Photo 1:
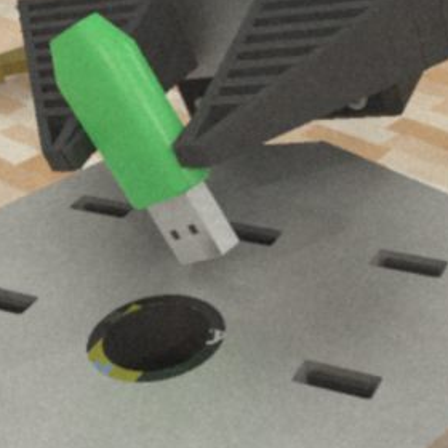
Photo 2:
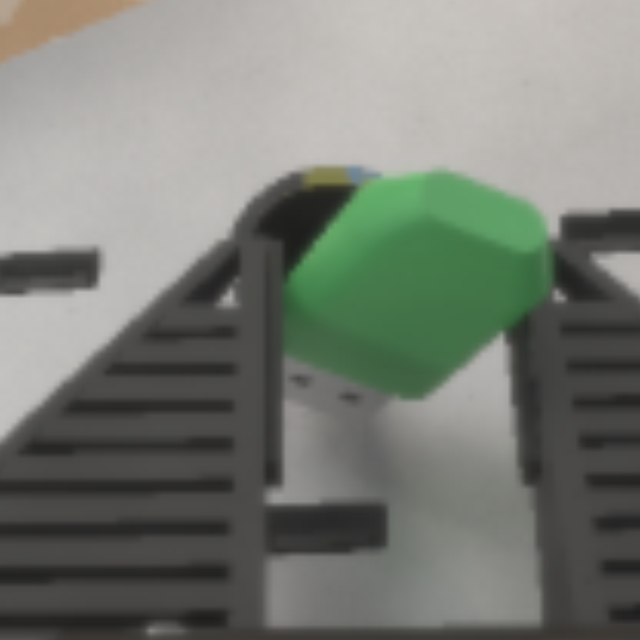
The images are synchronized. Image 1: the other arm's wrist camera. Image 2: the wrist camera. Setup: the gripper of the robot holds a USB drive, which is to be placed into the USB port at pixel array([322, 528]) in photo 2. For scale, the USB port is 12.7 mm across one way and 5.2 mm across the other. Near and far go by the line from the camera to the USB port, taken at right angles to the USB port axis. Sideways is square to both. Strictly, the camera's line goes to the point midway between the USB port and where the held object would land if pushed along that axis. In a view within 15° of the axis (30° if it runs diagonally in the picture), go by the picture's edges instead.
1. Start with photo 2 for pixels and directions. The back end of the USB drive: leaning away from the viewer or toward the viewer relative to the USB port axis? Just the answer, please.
Toward
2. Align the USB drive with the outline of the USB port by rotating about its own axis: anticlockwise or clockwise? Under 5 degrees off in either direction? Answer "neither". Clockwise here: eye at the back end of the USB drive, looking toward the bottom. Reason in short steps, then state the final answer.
Across its bottom, its midline runs from [255, 368] to [366, 408]
Matched to the USB port, that would run from [254, 380] to [368, 397]
So it's rolled about 12° clockwise
So: Anticlockwise
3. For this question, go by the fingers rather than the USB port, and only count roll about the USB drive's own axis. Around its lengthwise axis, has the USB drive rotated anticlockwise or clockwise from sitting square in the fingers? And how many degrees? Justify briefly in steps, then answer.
Across its bottom, its midline runs from [255, 368] to [366, 408]
Square in the fingers, that would run from [254, 382] to [368, 395]
So it's rolled about 14° clockwise
So: 14 degrees clockwise
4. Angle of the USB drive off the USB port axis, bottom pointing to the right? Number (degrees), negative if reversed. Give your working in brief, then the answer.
Bottom at [311, 388]
30 mm back along its center line: [429, 267]
If it were straight, that would be at [252, 234]
The difference has a component of 150.4 px to the right
At about 11.83 px/mm, that's 150.4 / 11.83 = 12.7 mm
Its back end leans asin(12.7 / 30) = 25° that way, so its bottom points to the left
So: -25
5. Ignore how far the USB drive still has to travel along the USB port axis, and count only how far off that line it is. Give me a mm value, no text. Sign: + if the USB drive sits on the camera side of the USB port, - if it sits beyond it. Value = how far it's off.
-12.4
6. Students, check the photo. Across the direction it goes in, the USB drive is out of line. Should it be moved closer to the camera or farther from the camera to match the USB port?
Closer
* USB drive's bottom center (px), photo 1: [210, 254]
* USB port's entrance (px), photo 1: [246, 233]
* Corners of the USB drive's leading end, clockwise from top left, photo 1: [181, 266], [198, 252], [240, 241], [223, 255]
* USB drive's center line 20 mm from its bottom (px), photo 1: [146, 149]
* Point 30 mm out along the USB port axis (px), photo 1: [223, 75]
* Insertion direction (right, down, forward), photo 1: [0.07, 0.77, 0.63]
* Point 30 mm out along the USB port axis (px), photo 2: [263, 395]
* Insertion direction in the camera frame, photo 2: [0.15, 0.50, 0.85]
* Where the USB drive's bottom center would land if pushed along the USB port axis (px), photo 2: [318, 406]
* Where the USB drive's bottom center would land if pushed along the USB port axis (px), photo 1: [214, 273]
